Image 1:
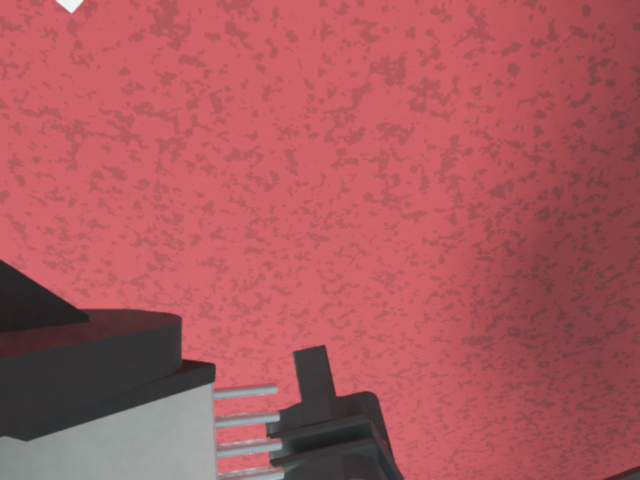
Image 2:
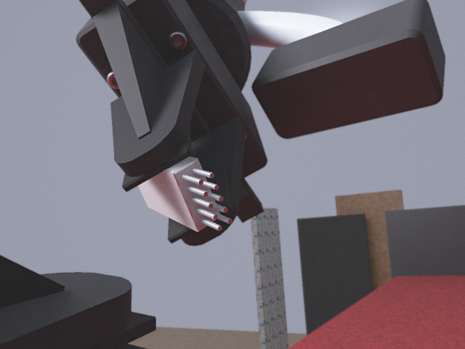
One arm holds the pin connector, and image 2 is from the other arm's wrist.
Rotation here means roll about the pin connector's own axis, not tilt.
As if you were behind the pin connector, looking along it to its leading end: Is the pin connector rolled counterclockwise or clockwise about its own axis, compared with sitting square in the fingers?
Counterclockwise

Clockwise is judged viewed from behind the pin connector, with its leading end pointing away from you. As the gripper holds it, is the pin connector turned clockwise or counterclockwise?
Counterclockwise

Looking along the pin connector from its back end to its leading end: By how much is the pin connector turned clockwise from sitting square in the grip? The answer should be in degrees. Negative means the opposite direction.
-14.4
